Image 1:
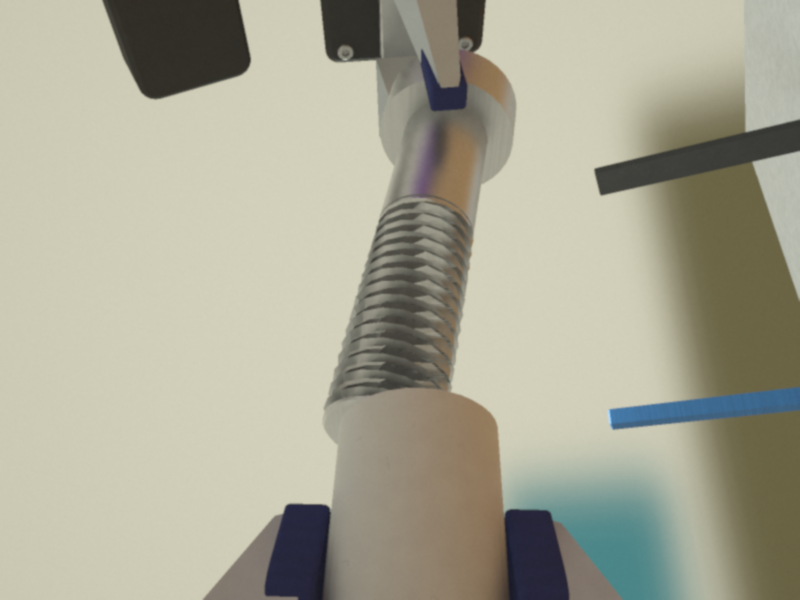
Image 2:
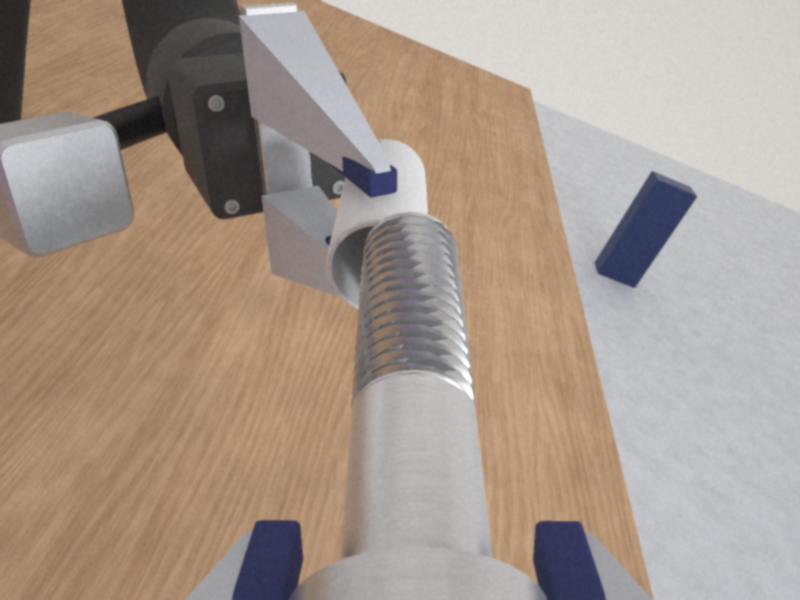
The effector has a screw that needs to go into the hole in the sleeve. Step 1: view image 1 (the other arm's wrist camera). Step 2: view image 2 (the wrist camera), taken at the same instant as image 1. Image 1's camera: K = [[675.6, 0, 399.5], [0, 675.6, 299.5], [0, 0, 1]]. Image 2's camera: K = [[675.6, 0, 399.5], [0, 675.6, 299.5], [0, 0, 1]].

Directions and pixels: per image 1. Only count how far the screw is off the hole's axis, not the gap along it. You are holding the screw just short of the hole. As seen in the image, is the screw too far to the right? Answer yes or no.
No
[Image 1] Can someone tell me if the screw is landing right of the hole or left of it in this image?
It's landing left of it.
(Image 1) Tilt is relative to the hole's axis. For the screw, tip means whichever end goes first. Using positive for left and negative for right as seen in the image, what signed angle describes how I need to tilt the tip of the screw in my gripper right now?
-8°
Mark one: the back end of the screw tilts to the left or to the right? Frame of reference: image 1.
right
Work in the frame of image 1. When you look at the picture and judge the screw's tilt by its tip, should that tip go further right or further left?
The tip should go further right.
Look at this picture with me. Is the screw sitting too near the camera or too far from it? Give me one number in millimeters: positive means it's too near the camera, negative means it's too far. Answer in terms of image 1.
-7.2 mm
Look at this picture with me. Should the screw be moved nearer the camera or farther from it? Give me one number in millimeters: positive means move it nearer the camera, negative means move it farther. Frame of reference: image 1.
+7.2 mm
